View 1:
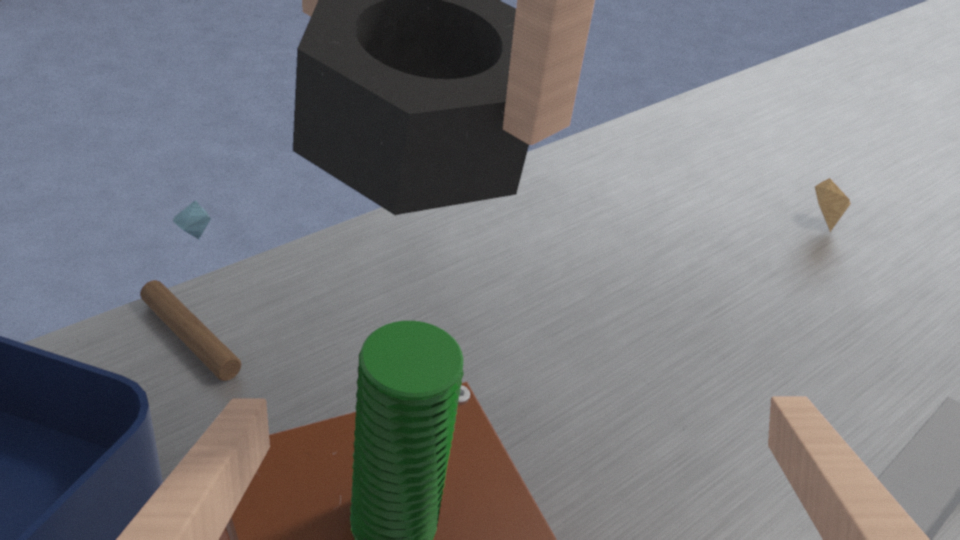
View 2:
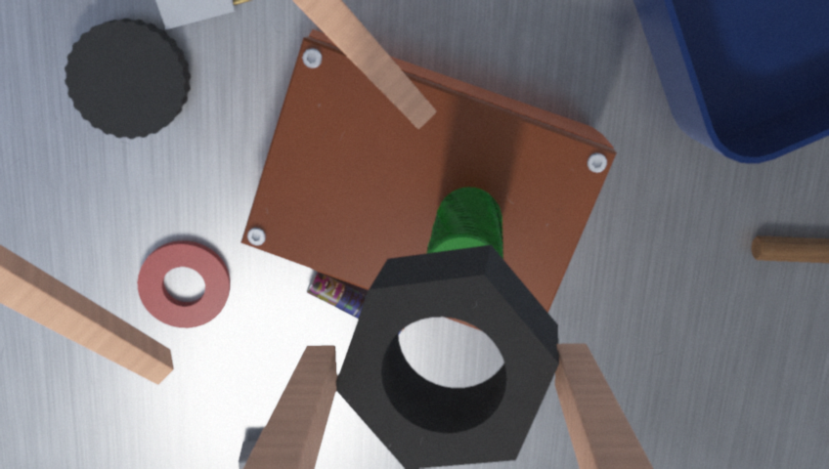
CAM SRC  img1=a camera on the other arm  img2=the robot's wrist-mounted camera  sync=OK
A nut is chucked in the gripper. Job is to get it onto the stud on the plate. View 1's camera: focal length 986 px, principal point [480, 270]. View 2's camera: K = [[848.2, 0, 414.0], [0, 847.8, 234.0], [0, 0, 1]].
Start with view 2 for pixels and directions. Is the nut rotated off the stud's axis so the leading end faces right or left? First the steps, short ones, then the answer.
Leading end at [454, 336]
20 mm back along its center line: [443, 375]
If it were straight, that would be at [450, 375]
The difference has a component of 6.4 px left
At about 5.2 px/mm, that's 6.4 / 5.2 = 1.2 mm
Its rear end leans asin(1.2 / 20) = 3° that way, so its leading end points right
Answer: Right
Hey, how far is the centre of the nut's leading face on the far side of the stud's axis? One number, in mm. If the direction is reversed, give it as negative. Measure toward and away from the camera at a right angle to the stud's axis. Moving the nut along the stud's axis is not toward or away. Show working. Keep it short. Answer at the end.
View 2: leading end at [454, 336], stud at [463, 273]
View 1: leading end at [414, 135], stud at [412, 355]
Let g be the gap along the axis, d the offset away from view 2's camera, and s the offset to the right in view 2
s ≈ -0.5 mm
In view 2 it looks 13.5 mm out along the axis: 0.31 g + 0.95 d = 13.5
In view 1 it looks 38.6 mm out along the axis: 0.68 g + 0.48 d + 0.55 s = 38.6
Solving: g = 61.2 mm, d = -5.8 mm
Answer: -5.8
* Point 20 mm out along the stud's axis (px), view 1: [419, 290]
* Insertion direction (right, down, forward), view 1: [-0.12, 0.74, 0.67]
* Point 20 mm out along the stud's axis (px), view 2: [460, 297]
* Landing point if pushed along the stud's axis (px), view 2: [463, 254]
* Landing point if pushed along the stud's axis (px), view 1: [392, 367]
